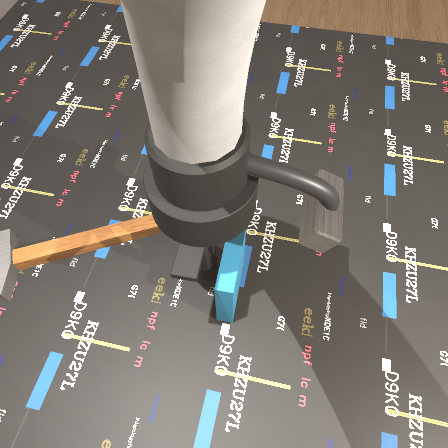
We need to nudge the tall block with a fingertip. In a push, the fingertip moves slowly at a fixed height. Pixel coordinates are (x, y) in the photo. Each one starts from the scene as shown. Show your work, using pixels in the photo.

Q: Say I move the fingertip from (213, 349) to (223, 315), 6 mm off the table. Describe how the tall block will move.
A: Center of mass: (230, 274)
Looking along the push, its line passes 1 mm right of the center of mass.
That leaves almost no lever to turn it.
Answer: It slides along with almost no turn.

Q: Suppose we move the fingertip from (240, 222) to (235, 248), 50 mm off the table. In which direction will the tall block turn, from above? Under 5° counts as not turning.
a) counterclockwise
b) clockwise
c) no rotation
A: Center of mass: (230, 274)
The line of the push goes through the center of mass.
That leaves almost no lever to turn it.
Answer: c

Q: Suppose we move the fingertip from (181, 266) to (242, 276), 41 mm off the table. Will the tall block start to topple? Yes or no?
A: Center of mass: (230, 274)
The push is 41 mm up, and the edge of the base is 8 mm past the center of mass.
Tipping takes table friction over about 0.2, and most tables have more.
Answer: Yes

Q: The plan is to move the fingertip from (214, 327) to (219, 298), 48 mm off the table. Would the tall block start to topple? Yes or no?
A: Center of mass: (230, 274)
The push is 48 mm up, and the edge of the base is 34 mm past the center of mass.
Tipping takes table friction over about 0.7, and most tables have less.
Answer: No
